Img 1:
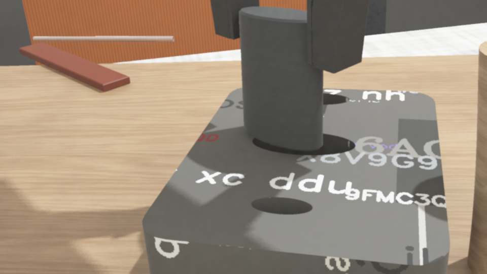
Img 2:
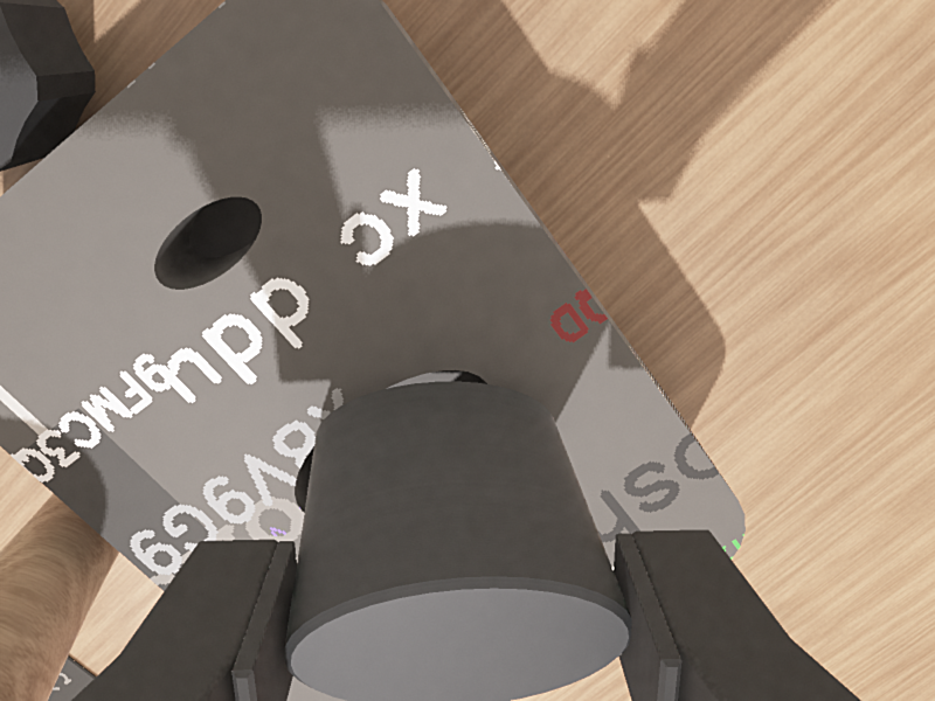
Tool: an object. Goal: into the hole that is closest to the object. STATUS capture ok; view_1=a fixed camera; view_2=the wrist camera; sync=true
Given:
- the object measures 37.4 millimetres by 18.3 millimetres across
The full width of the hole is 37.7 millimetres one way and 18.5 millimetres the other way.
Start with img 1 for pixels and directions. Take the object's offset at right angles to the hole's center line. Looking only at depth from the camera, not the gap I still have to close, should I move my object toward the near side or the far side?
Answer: Toward the near side.

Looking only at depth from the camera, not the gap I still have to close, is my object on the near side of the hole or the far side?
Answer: It's on the far side.

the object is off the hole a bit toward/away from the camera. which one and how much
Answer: away, 3 mm

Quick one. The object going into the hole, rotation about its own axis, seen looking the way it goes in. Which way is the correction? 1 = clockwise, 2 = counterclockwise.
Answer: 2

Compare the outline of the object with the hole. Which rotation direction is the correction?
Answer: Counterclockwise

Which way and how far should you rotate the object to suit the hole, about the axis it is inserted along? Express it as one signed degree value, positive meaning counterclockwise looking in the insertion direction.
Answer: +36°

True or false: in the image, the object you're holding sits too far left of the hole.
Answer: True

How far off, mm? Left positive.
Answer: 8 mm

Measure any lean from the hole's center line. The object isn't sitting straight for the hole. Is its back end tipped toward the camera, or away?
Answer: Away

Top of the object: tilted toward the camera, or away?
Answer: Away
